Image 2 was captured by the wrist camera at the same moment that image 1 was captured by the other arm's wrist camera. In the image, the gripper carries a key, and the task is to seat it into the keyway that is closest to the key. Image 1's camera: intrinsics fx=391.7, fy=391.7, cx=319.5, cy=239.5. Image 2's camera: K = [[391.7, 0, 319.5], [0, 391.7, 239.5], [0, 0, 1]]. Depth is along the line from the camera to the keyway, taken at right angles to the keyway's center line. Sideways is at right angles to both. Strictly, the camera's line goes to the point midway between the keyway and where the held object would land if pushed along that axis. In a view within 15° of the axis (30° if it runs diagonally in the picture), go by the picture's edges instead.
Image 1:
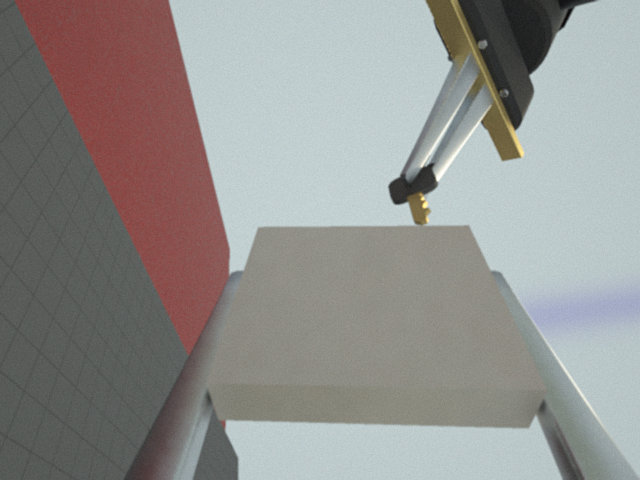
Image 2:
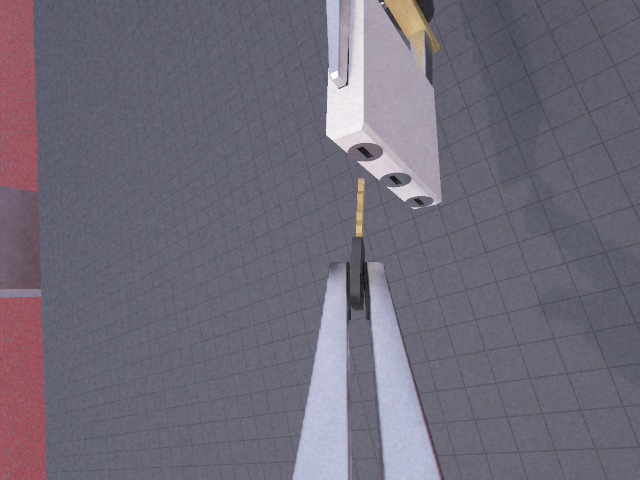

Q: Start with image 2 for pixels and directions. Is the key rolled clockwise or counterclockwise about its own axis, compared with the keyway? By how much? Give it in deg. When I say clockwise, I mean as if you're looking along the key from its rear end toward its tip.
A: clockwise, 26 deg
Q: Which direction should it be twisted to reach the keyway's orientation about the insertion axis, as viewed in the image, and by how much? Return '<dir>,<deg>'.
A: counterclockwise,26
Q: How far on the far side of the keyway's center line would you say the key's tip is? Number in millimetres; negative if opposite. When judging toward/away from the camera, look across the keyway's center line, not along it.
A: -2.6
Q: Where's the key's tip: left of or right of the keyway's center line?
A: left
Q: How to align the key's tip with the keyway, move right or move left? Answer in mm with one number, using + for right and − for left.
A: 1.5
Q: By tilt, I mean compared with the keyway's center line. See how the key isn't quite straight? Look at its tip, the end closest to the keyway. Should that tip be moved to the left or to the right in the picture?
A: Left
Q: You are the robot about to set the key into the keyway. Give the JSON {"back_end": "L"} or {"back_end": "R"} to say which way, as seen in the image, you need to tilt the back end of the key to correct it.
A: {"back_end": "R"}
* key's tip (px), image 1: (424,222)
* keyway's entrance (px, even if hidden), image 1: (422,240)
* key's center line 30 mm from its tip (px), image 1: (414,191)
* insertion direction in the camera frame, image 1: [-0.05, 0.57, -0.82]
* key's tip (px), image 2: (361,179)
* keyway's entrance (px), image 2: (365,152)
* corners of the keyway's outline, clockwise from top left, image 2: (356,148), (362,146), (373,156), (367,158)
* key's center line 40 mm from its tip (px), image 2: (357,281)
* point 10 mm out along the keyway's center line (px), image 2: (365,174)
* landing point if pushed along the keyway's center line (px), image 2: (361,149)
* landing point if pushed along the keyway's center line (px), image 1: (430,240)
